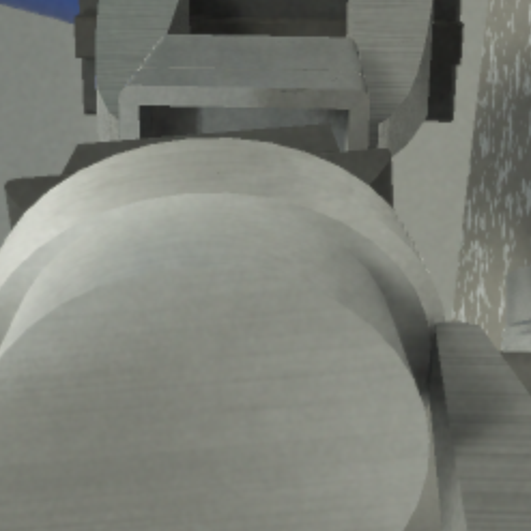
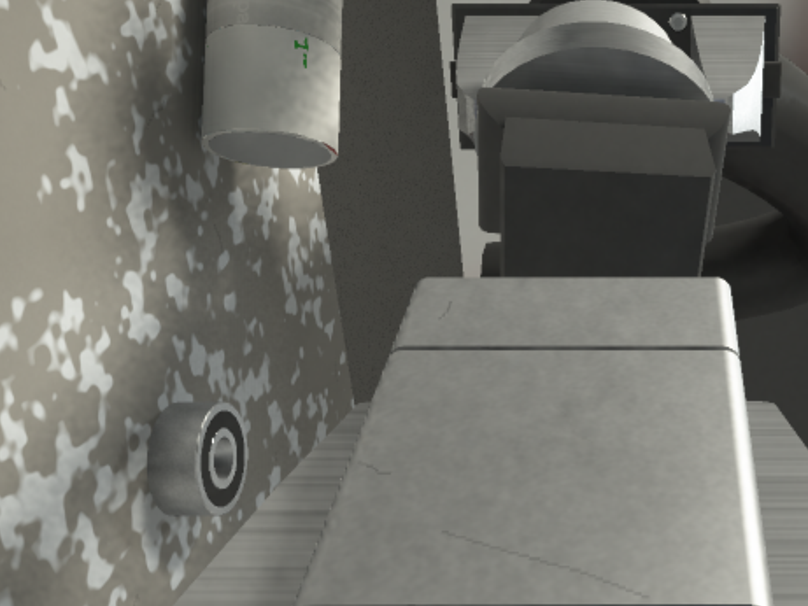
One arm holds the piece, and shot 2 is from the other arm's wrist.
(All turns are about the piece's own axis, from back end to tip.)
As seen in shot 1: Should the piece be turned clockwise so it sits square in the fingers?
Yes
